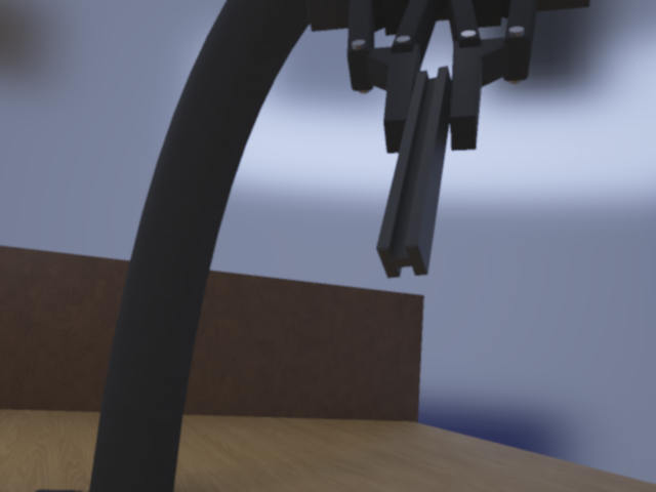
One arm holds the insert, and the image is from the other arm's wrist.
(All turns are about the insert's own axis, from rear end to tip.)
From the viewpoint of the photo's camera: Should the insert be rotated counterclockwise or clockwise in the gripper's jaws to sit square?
Clockwise
